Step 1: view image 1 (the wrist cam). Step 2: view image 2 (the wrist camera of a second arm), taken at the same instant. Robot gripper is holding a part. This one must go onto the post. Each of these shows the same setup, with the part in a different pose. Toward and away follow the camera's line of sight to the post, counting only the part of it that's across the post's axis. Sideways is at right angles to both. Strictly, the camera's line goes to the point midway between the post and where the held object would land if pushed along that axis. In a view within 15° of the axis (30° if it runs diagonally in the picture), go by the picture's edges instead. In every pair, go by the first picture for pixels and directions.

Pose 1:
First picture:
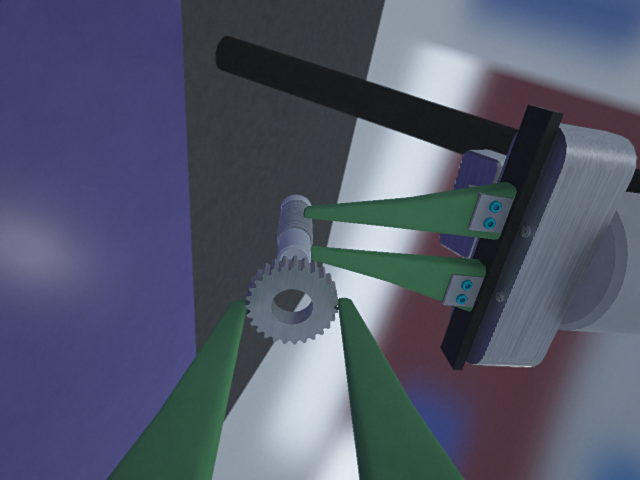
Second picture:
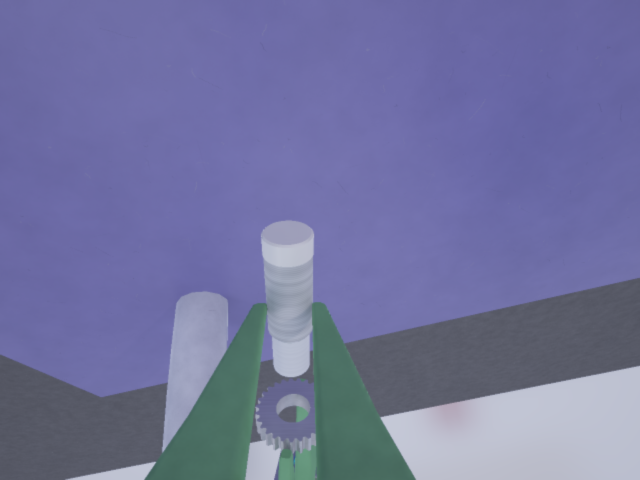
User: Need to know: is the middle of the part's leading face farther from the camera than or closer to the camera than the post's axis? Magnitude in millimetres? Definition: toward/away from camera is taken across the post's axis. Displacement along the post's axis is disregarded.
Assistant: 0.1 mm farther
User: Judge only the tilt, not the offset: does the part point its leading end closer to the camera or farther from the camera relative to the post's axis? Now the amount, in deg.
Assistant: 0 degrees
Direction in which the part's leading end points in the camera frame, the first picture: [-0.04, -0.42, 0.91]

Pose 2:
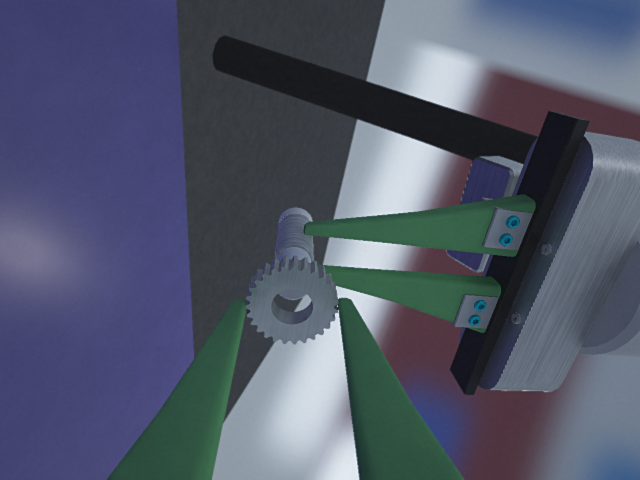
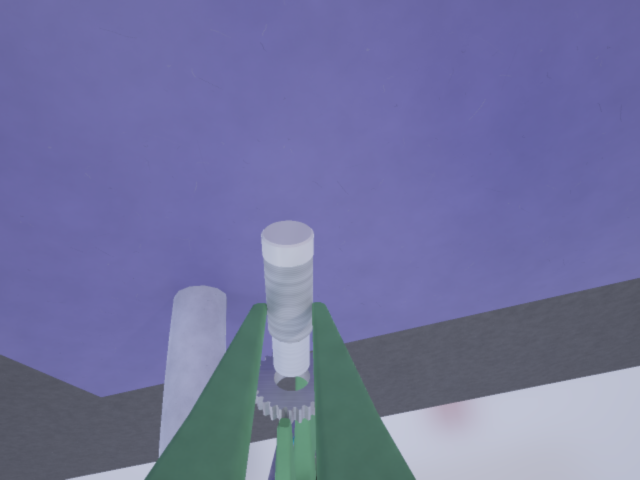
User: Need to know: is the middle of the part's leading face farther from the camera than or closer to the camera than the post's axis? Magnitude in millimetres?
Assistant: 0.0 mm
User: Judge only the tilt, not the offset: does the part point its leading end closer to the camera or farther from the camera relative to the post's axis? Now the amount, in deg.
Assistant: 0 degrees
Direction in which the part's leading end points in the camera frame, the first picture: [-0.03, -0.42, 0.91]

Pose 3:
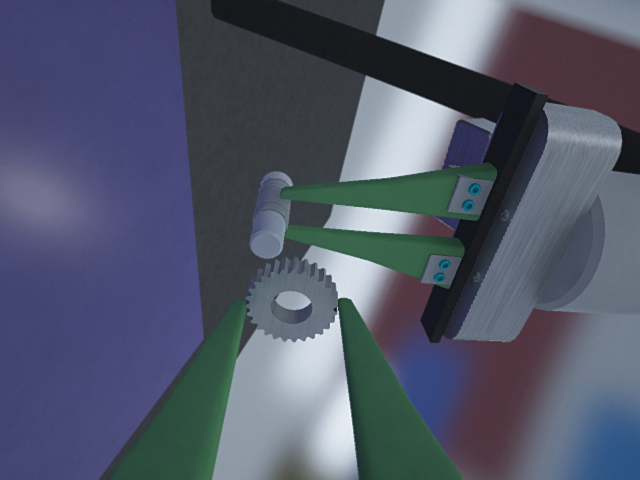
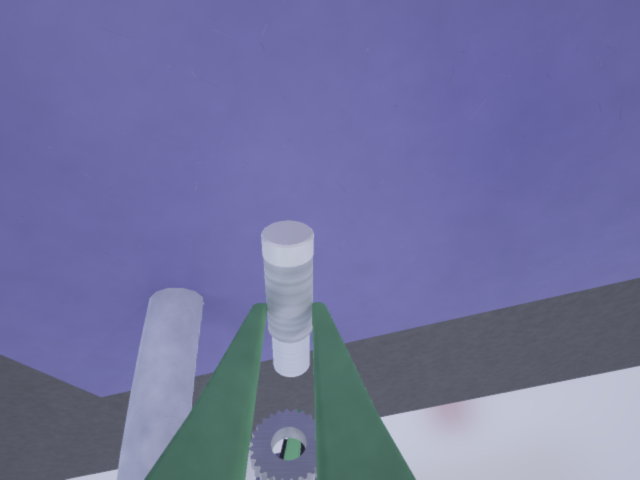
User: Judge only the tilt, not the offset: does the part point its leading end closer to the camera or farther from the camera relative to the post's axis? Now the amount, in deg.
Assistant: 1 degree farther
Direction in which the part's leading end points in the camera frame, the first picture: [0.02, -0.51, 0.86]

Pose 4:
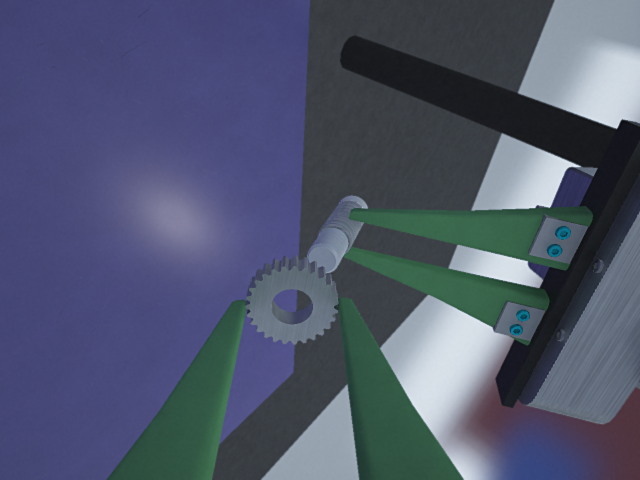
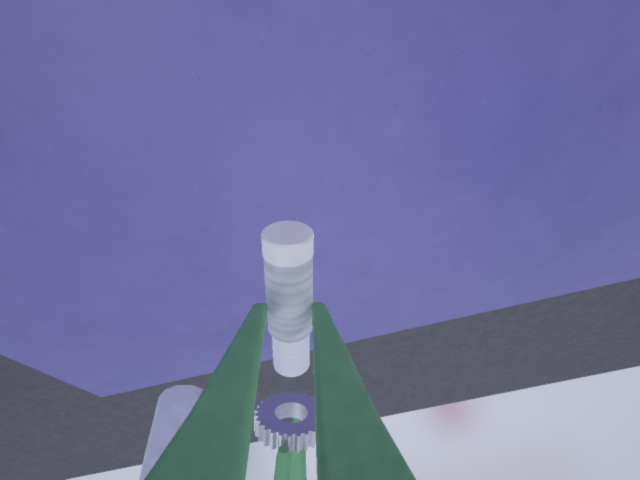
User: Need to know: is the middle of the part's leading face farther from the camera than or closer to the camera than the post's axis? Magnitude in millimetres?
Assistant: 0.2 mm closer
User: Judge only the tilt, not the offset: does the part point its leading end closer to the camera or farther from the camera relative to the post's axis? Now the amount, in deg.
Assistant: 9 degrees farther
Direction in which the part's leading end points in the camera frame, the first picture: [-0.03, -0.42, 0.91]

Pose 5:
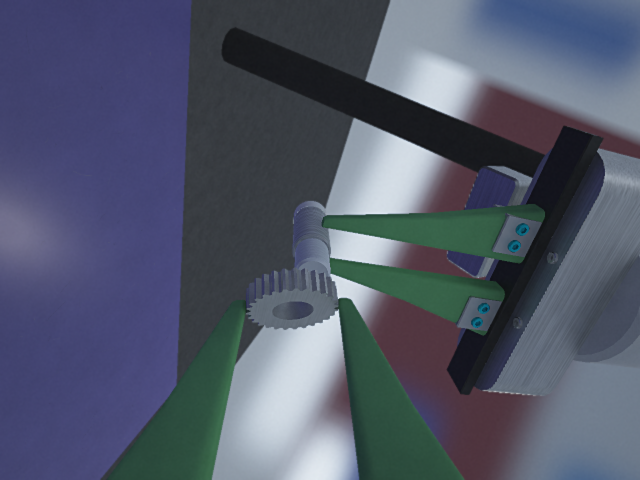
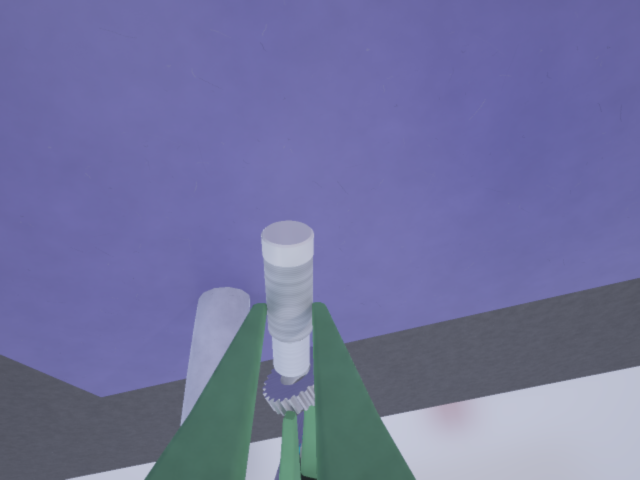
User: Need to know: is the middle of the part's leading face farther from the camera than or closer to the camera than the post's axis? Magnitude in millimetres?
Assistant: 0.6 mm closer
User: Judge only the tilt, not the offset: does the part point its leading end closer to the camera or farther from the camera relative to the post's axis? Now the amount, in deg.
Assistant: 30 degrees closer
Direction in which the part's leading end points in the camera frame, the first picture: [-0.10, -0.82, 0.57]

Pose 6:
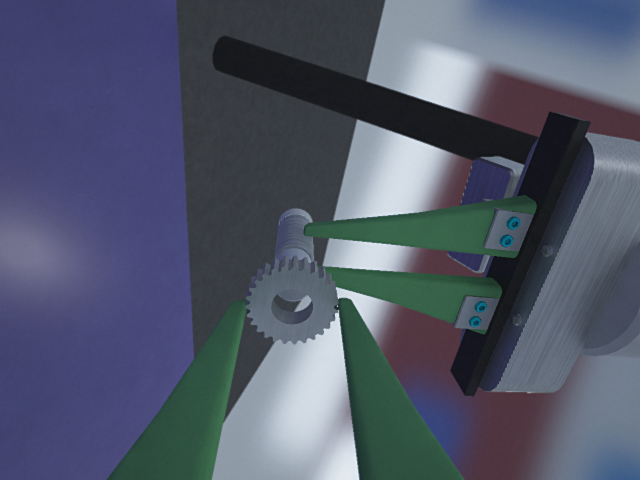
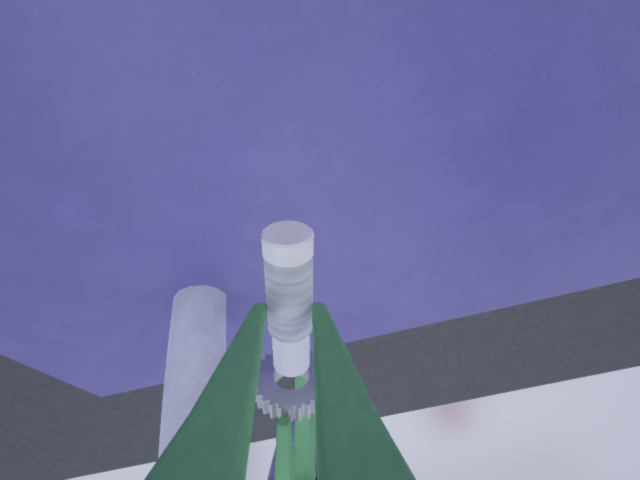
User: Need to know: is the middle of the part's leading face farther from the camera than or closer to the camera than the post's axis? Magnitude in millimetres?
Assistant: 0.1 mm closer
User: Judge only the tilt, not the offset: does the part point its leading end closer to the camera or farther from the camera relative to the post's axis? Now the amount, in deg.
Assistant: 0 degrees
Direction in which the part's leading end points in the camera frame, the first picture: [-0.03, -0.42, 0.91]
